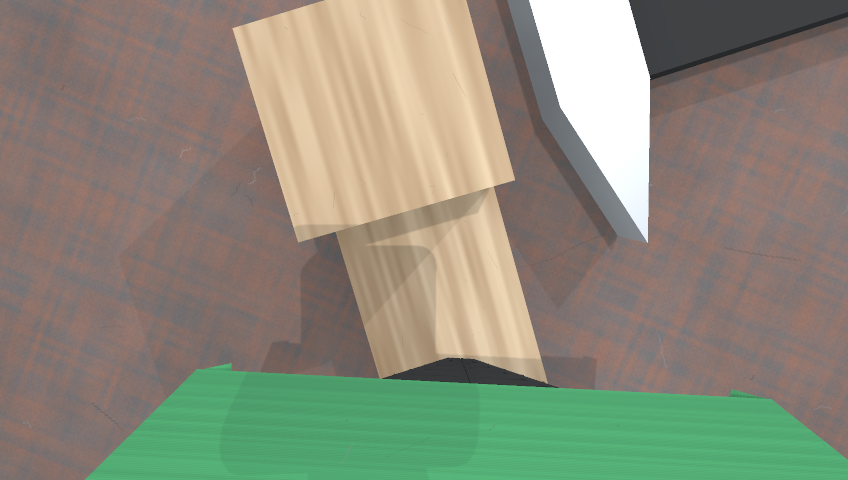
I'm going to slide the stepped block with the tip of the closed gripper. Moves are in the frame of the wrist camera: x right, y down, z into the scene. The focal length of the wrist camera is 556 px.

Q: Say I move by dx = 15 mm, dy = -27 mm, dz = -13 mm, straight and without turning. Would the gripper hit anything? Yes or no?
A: No

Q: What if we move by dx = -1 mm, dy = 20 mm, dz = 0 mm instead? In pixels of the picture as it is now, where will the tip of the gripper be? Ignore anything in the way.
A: [454, 438]

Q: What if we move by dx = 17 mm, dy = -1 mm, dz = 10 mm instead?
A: [513, 355]
